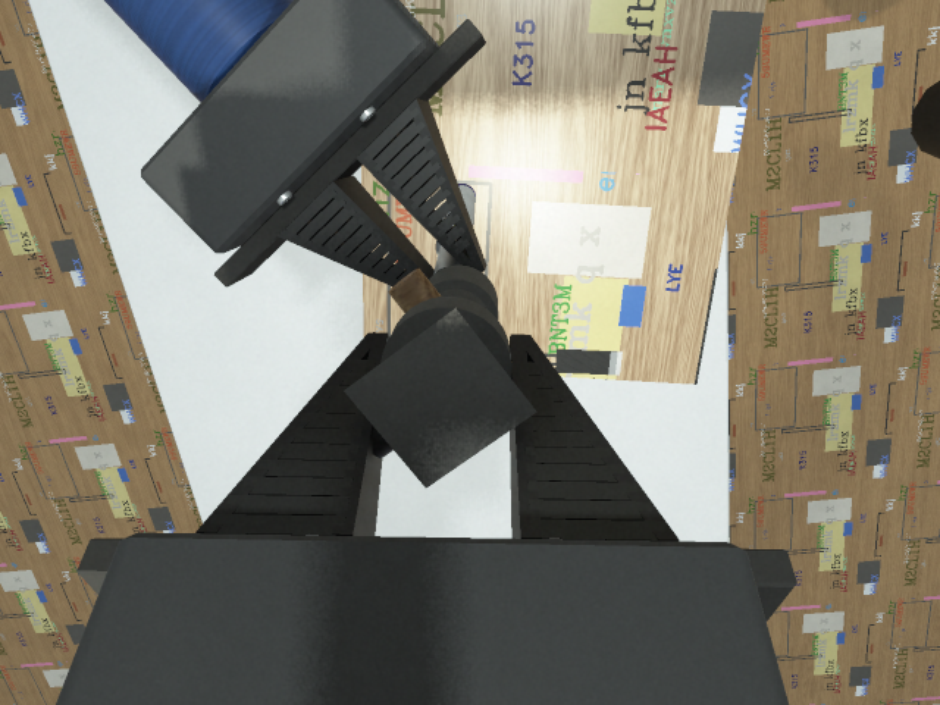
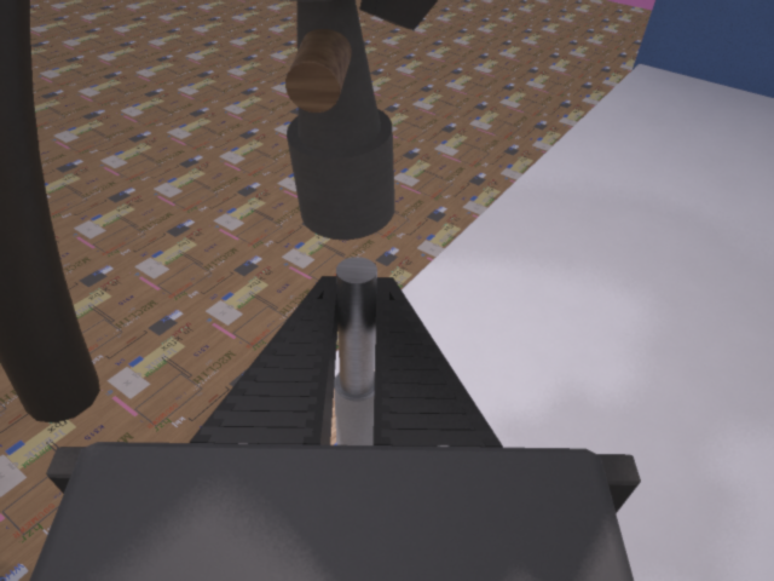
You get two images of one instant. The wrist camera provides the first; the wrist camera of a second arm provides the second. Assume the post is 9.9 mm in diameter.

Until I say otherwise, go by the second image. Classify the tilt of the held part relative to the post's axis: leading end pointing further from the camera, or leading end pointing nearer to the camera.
further
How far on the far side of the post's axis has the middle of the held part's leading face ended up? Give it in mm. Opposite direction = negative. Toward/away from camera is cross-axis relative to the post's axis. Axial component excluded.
4
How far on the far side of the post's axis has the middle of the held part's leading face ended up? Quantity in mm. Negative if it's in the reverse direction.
4
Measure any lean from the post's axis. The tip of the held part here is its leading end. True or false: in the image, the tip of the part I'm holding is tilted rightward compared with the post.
True
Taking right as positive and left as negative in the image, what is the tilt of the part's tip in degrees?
4°
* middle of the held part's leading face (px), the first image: (459, 302)
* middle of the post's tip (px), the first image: (448, 282)
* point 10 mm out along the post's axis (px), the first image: (446, 293)
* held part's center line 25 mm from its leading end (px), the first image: (455, 325)
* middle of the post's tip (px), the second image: (356, 269)
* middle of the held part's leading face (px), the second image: (348, 209)
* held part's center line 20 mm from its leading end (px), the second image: (339, 132)
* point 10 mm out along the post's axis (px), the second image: (356, 236)
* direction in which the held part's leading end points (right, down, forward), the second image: [0.04, 0.71, 0.70]
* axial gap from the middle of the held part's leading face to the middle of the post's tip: 15 mm
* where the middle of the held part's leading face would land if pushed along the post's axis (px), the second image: (348, 260)
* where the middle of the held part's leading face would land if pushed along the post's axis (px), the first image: (461, 286)
